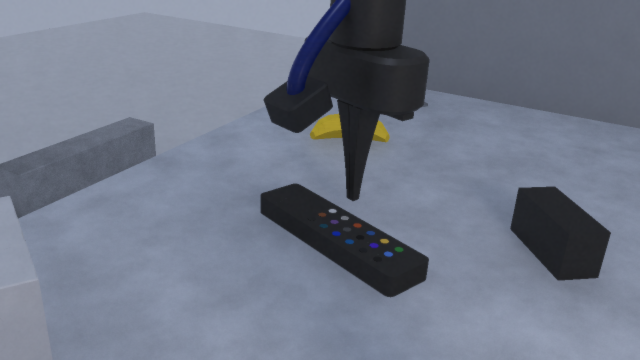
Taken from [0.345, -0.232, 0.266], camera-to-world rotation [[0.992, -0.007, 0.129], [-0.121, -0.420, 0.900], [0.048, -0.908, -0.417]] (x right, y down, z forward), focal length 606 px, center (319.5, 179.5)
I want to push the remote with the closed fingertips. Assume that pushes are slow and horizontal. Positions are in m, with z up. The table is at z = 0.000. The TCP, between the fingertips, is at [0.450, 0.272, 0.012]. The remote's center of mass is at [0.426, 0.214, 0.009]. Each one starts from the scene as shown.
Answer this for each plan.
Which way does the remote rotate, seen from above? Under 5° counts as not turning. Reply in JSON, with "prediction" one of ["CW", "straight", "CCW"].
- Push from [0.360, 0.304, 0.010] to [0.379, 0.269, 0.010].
{"prediction": "straight"}
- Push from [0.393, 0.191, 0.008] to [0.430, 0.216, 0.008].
{"prediction": "straight"}
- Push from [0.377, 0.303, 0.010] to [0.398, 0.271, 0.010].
{"prediction": "straight"}
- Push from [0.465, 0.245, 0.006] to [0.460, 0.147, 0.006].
{"prediction": "CW"}
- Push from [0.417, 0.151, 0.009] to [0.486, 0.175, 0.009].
{"prediction": "CCW"}
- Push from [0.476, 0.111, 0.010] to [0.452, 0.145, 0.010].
{"prediction": "straight"}
